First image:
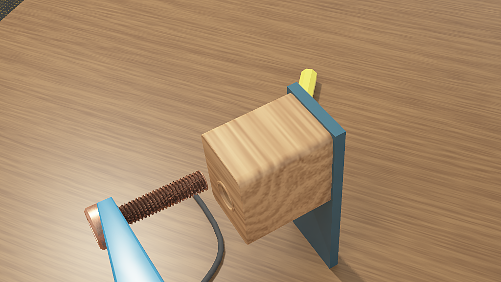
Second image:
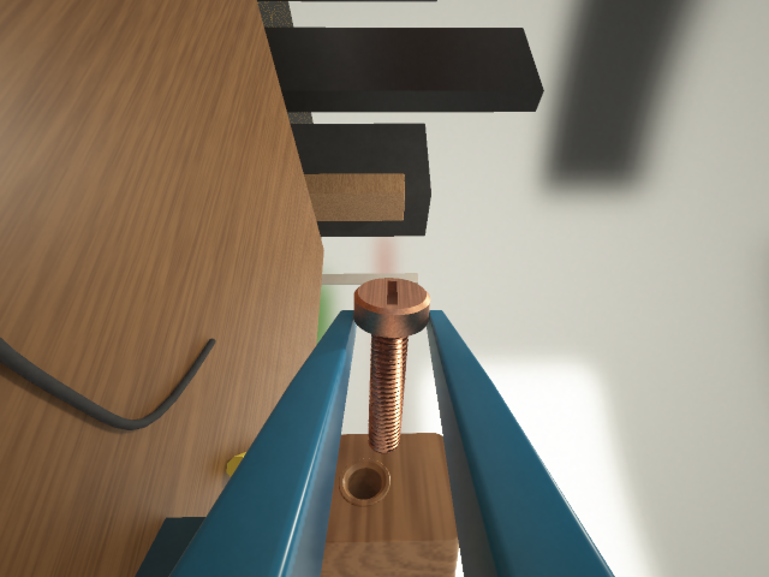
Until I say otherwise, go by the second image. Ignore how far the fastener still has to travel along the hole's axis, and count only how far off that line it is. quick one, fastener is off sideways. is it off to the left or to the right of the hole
to the right
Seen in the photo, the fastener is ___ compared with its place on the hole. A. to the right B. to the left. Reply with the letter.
A
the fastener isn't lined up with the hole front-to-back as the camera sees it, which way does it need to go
forward, toward the camera
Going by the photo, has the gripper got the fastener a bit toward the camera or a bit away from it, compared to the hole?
A bit away from the camera, 14 mm.
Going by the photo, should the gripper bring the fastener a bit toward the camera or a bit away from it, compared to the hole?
A bit toward the camera, 14 mm.
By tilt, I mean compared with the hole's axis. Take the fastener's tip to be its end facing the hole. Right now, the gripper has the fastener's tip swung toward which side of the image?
Left
